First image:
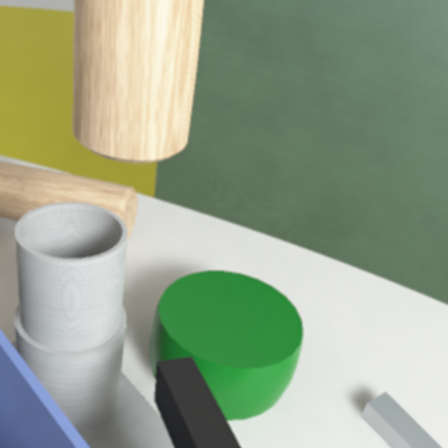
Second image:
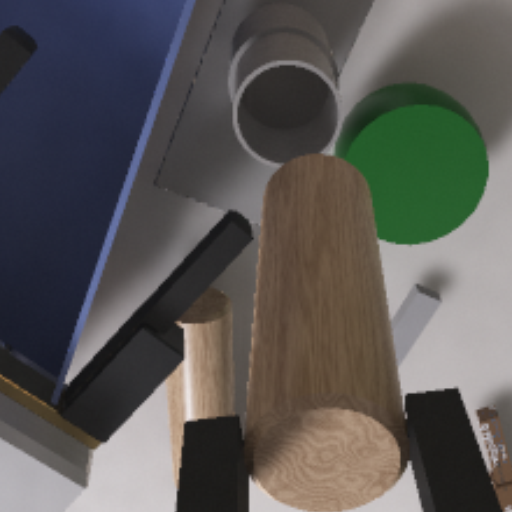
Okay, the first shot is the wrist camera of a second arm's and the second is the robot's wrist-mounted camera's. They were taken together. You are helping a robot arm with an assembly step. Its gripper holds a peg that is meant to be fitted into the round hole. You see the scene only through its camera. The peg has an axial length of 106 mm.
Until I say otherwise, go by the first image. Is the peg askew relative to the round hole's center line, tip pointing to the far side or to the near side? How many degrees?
4° to the far side
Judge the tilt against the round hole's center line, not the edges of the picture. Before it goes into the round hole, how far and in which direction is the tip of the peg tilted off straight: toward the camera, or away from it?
4° away from the camera
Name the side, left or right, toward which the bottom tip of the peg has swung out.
left
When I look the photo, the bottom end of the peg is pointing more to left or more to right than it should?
left
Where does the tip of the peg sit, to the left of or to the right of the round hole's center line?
Right
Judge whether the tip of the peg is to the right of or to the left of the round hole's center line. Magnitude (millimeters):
17 mm right
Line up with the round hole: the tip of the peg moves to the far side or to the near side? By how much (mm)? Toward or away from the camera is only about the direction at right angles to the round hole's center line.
2 mm to the far side
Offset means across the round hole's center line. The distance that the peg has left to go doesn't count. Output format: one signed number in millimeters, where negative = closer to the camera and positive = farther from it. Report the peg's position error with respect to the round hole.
-2
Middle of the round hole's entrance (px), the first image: (71, 229)
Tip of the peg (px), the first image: (129, 138)
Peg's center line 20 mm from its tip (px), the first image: (134, 72)
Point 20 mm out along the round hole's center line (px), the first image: (71, 172)
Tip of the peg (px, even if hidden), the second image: (317, 201)
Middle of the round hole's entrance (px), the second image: (288, 116)
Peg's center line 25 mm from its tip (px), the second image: (318, 244)
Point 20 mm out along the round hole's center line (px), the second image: (290, 137)
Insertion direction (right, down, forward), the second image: [-0.08, -0.54, 0.84]
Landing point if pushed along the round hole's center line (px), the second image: (310, 161)
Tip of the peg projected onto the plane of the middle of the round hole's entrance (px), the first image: (124, 235)
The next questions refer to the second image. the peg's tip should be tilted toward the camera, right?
no
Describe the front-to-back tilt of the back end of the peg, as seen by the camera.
Leaning away from the camera
